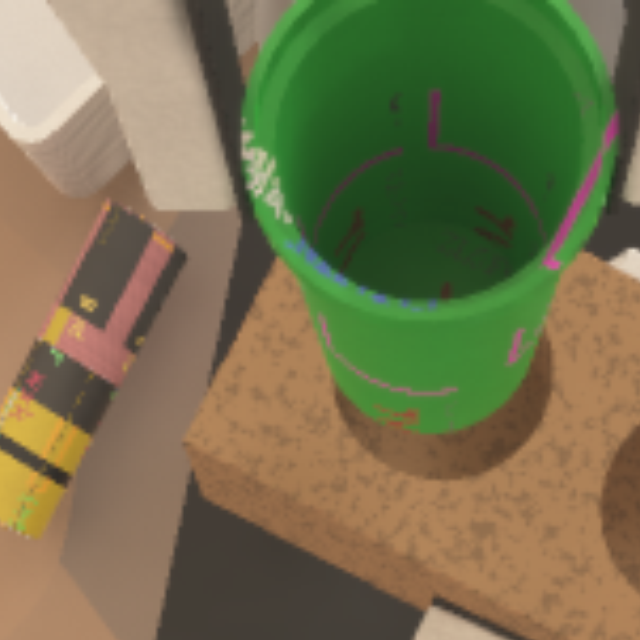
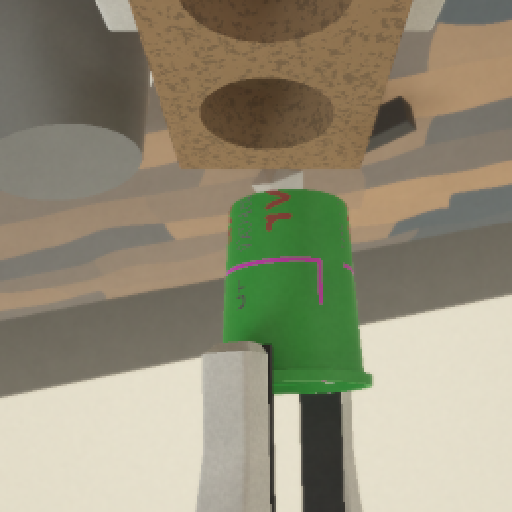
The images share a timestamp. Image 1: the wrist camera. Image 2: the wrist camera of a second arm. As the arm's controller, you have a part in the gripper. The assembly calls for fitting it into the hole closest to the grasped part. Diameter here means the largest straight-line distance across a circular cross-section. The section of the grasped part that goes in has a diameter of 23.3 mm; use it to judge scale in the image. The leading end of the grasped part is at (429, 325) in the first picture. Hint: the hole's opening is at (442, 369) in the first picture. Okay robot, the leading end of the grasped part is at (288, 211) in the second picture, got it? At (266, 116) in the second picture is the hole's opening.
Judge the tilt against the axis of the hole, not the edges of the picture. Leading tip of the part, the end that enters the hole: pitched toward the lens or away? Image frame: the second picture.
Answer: Toward the lens
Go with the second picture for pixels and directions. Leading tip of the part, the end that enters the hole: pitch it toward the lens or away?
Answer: Away
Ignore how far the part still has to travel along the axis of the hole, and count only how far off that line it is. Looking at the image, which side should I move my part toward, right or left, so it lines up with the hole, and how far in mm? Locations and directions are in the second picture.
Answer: Left, 4 mm
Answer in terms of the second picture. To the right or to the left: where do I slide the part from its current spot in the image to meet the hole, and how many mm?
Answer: To the left, 4 mm
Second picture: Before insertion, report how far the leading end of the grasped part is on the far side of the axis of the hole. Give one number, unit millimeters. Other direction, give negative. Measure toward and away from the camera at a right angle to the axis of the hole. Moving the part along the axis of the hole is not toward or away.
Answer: 0
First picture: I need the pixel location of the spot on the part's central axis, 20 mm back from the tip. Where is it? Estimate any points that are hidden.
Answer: (428, 229)
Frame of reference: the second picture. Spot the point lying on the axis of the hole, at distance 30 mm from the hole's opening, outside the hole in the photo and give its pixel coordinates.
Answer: (266, 260)
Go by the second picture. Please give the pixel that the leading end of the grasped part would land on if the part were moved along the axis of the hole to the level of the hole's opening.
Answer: (287, 117)
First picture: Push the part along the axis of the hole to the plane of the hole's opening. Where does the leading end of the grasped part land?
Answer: (423, 398)
